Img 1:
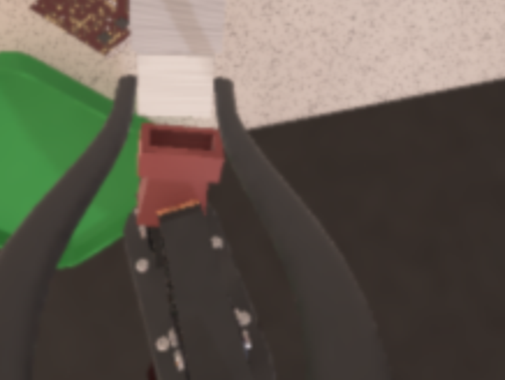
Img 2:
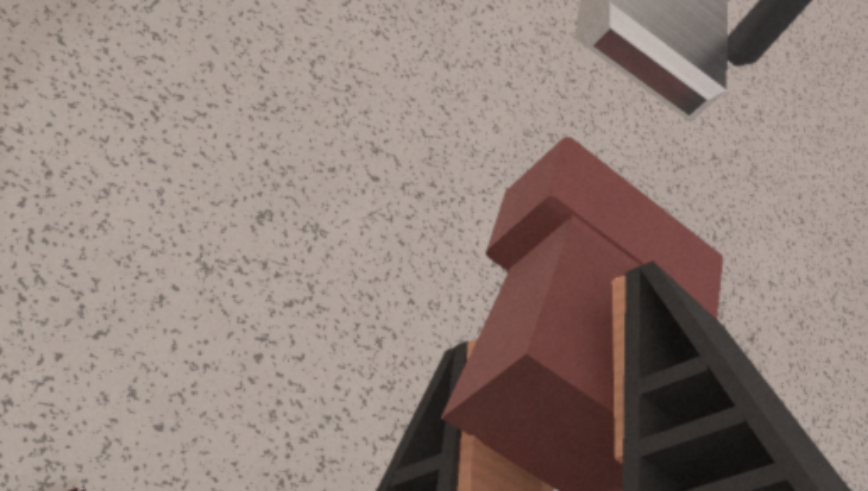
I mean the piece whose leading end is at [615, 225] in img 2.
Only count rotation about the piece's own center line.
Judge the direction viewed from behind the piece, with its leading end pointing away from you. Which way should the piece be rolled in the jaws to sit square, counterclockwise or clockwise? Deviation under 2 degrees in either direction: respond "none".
Clockwise
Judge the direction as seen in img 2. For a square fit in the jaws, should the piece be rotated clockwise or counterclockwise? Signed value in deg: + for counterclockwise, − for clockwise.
-15
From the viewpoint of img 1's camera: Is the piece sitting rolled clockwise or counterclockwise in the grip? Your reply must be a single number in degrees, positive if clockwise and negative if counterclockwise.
+15
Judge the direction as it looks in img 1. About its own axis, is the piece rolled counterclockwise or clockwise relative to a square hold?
Clockwise
